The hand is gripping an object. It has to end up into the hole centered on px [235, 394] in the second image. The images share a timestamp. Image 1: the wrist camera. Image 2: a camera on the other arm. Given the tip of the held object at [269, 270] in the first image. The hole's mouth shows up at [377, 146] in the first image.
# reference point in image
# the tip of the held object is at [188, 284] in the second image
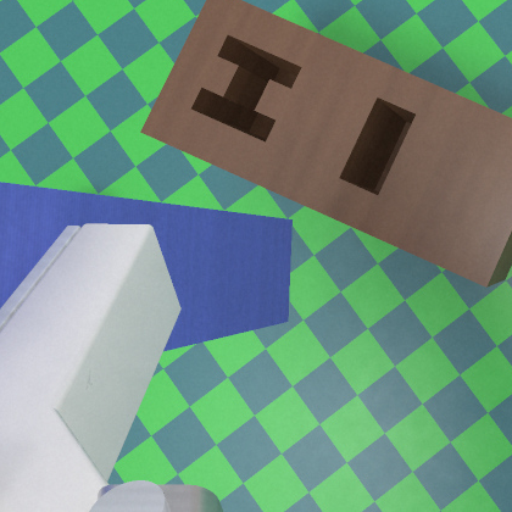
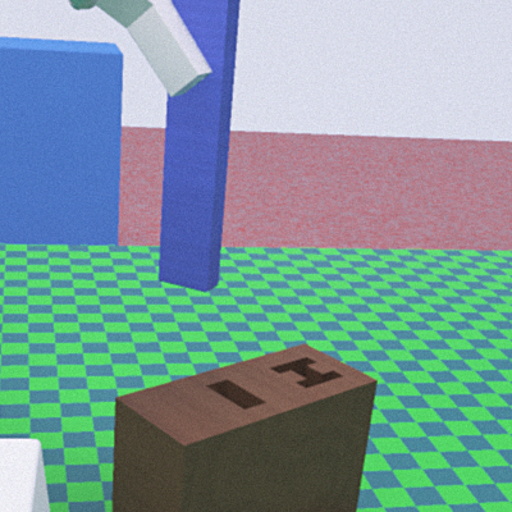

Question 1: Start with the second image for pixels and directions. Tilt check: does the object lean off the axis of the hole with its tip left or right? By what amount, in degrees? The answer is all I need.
0 degrees
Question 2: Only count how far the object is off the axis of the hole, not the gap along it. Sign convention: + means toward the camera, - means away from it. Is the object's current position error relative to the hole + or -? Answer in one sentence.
The error is -.
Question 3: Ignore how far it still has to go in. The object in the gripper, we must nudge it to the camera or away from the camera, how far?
To the camera, 22 mm.
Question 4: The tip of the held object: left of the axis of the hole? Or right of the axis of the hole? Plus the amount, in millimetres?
18 mm left
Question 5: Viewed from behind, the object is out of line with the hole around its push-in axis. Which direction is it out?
Counterclockwise
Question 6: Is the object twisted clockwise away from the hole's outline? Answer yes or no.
No
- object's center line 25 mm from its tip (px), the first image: [208, 273]
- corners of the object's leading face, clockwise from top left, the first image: [252, 222], [290, 223], [286, 317], [247, 317]
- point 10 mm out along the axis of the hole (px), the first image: [366, 139]
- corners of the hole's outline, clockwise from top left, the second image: [205, 385], [227, 379], [266, 402], [244, 409]
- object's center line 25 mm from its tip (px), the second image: [192, 208]
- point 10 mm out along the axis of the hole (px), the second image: [238, 365]
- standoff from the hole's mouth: 27 mm
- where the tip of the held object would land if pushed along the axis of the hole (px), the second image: [183, 360]
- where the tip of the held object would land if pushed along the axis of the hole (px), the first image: [315, 267]
